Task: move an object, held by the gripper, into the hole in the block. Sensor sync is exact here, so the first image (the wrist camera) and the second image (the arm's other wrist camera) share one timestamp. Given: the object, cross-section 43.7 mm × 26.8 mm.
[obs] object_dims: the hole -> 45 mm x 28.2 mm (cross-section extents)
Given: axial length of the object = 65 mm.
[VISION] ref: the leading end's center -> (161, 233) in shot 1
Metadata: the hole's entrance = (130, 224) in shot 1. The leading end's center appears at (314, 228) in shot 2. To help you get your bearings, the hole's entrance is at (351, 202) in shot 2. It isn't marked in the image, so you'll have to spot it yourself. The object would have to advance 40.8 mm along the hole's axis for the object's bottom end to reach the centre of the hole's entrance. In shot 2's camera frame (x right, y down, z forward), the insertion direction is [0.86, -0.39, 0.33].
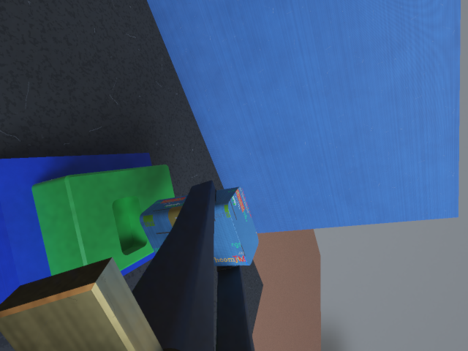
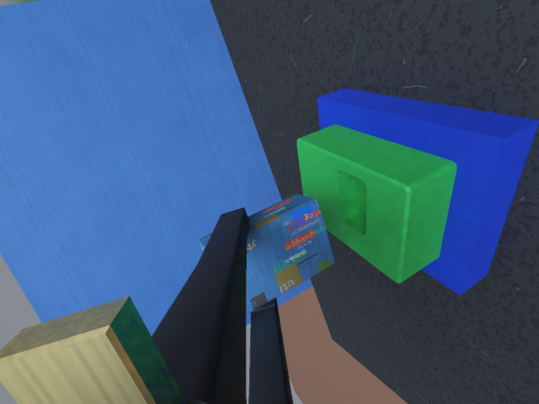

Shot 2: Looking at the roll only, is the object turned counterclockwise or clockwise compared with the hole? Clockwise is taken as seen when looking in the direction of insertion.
Counterclockwise
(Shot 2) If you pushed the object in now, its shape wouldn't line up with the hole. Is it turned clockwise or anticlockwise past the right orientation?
It's turned anticlockwise past it.
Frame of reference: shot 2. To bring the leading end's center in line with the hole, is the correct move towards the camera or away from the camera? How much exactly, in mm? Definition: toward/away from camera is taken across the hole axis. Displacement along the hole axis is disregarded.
13.5 mm away
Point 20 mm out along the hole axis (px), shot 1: (149, 221)
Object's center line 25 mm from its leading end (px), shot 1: (190, 230)
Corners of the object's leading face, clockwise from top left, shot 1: (137, 216), (160, 197), (181, 246), (162, 270)
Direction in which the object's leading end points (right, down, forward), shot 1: [-0.90, 0.17, 0.40]
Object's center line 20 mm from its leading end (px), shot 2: (287, 242)
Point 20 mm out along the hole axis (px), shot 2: (329, 214)
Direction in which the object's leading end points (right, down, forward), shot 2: [0.86, -0.39, 0.33]
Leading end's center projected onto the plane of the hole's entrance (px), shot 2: (364, 202)
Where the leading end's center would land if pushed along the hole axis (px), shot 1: (120, 237)
